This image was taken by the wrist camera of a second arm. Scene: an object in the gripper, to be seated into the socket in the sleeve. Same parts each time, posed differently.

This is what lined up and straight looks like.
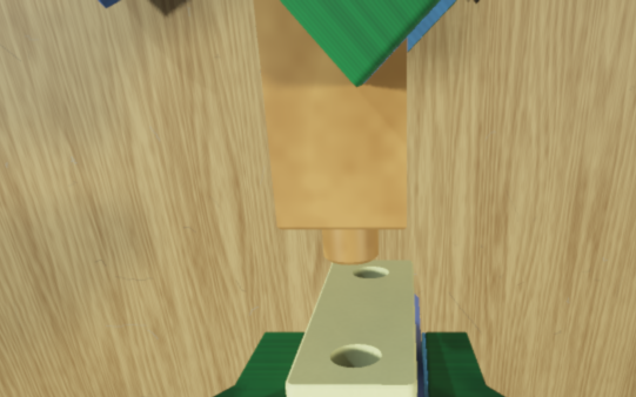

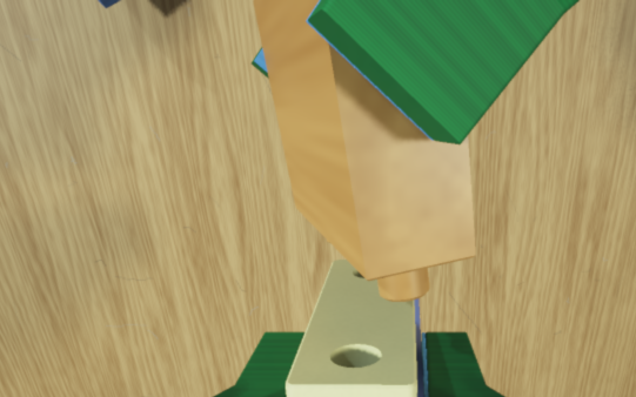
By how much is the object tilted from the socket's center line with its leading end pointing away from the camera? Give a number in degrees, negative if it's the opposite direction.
-1

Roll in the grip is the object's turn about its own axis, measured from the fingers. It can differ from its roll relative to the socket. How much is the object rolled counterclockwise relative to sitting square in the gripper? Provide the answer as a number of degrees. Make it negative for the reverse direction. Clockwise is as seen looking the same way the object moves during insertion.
0

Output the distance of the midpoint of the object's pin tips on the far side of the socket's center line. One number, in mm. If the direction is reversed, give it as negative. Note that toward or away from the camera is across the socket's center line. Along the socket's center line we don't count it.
3
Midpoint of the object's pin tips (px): (370, 262)
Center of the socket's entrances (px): (364, 306)

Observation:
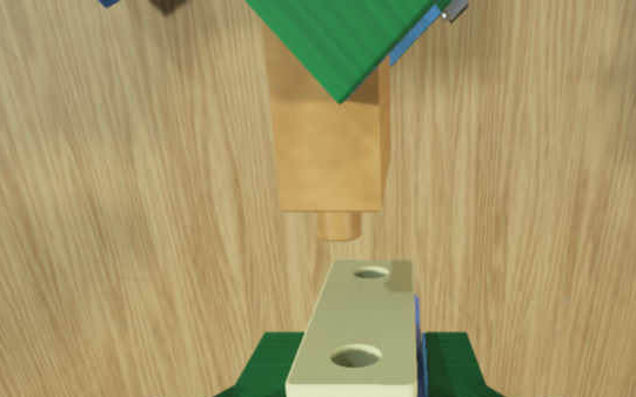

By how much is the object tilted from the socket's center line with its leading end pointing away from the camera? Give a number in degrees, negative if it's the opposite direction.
0

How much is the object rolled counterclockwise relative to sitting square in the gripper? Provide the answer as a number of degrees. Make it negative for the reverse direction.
0

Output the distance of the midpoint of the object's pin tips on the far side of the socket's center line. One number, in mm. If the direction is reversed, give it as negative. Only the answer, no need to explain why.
22
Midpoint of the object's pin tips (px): (350, 211)
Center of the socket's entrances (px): (364, 306)

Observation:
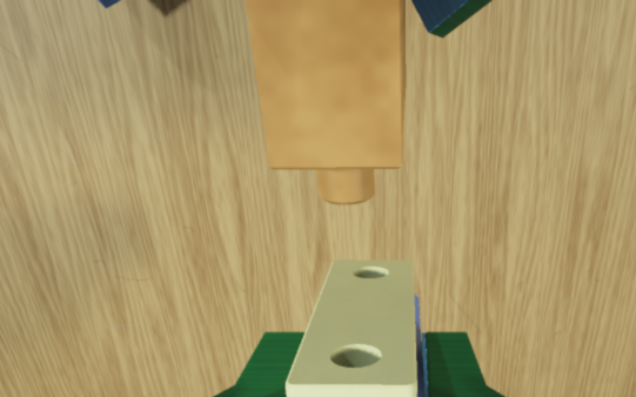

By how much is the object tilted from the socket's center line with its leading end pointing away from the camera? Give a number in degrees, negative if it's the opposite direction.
7

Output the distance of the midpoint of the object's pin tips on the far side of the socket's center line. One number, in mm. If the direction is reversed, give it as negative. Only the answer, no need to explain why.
3
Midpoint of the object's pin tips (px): (358, 158)
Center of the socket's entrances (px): (364, 306)

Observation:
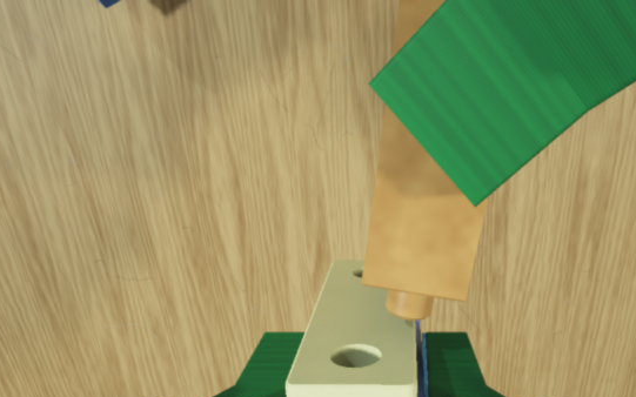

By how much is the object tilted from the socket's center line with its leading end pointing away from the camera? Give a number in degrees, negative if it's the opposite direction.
-3

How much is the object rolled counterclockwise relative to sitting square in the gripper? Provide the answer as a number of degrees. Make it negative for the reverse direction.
-2

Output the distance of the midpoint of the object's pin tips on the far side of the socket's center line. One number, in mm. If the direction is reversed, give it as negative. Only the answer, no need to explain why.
11
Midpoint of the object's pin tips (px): (410, 279)
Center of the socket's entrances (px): (364, 306)

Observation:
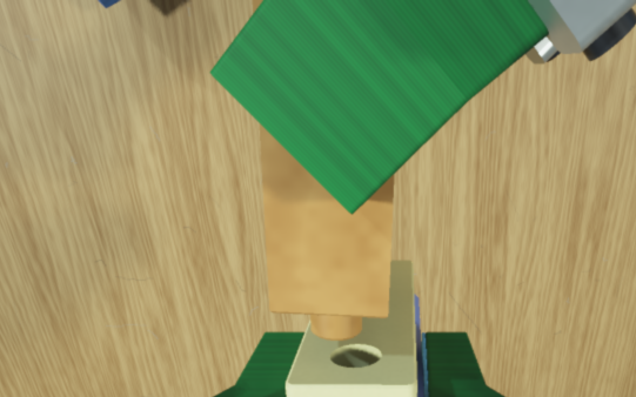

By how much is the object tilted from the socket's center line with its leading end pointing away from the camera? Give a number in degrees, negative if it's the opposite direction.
-1

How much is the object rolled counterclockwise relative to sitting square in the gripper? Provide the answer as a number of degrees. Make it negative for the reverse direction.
0

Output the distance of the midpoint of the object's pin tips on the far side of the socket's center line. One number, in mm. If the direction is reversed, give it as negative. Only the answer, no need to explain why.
1
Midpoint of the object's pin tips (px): (347, 288)
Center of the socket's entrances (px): (364, 306)

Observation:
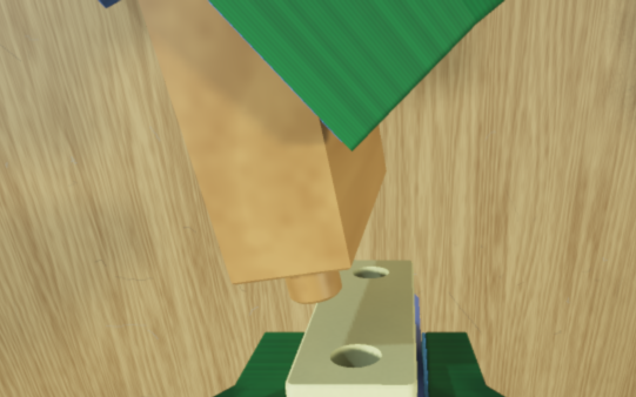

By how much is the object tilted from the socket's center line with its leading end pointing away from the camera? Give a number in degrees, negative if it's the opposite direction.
1

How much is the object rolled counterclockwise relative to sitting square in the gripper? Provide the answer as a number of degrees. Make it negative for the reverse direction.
-15

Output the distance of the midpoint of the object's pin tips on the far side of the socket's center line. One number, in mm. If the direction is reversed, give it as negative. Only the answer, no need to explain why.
1
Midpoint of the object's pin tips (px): (337, 250)
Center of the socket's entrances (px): (364, 306)

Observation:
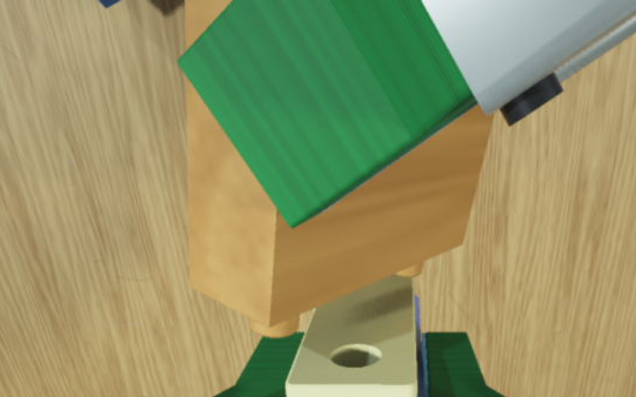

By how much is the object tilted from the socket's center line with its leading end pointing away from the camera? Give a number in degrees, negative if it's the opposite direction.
4

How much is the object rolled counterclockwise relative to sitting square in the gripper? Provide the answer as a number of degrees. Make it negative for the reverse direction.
-19

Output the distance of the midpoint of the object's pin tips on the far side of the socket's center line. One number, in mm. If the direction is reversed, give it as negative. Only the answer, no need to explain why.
2
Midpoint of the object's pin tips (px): (348, 295)
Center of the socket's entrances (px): (364, 306)
